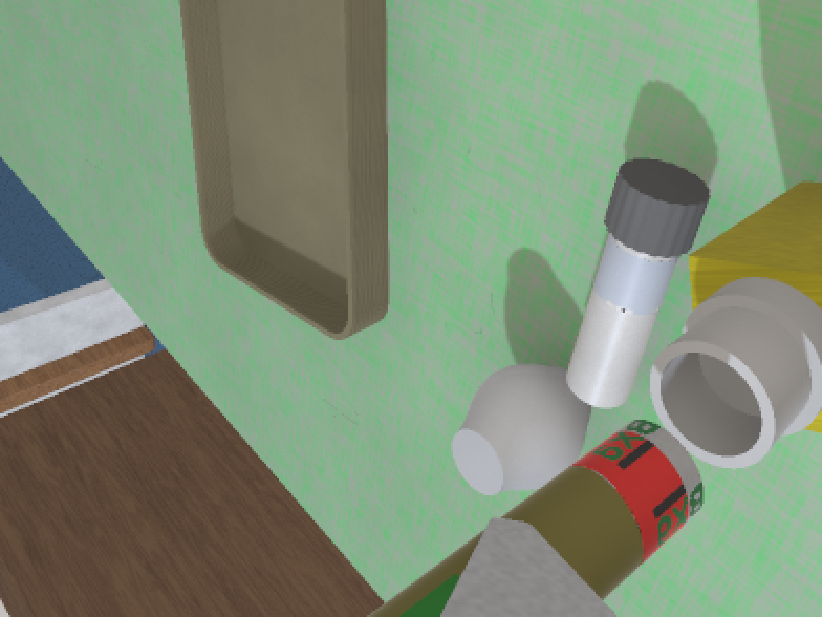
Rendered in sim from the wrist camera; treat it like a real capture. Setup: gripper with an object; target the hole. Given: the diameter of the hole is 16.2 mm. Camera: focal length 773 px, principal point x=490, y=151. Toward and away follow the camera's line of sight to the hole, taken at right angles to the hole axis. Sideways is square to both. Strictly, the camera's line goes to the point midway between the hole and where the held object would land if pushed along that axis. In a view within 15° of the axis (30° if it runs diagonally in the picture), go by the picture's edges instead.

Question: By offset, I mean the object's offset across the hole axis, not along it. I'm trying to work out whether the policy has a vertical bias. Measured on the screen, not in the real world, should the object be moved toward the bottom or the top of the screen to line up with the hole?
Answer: Top

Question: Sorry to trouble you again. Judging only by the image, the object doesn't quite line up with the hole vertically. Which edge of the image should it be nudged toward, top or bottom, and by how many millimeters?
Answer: Top, 1.5 mm

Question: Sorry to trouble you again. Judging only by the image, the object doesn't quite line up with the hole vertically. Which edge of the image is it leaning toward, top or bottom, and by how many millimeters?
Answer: Bottom, 1.5 mm

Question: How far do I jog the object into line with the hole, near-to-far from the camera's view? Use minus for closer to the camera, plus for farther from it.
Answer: -3.5 mm

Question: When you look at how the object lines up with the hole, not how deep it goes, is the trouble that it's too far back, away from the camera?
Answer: Yes

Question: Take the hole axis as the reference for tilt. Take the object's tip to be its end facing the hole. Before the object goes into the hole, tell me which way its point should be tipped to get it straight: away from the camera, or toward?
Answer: Away

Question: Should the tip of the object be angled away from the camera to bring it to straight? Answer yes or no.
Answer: yes
